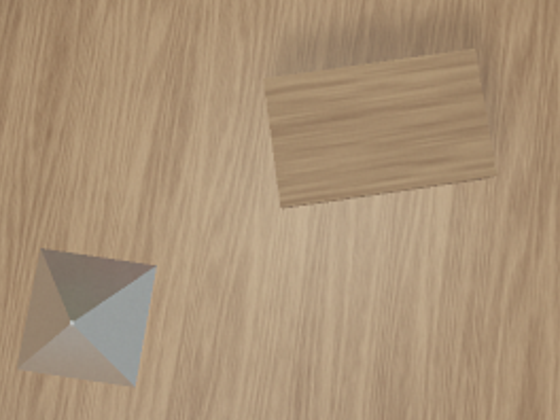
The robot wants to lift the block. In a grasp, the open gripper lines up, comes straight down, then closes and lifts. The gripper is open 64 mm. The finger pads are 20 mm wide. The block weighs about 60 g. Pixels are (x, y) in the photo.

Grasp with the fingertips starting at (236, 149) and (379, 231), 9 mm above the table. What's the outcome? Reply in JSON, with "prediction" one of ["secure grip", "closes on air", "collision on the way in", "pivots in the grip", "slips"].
{"prediction": "slips"}
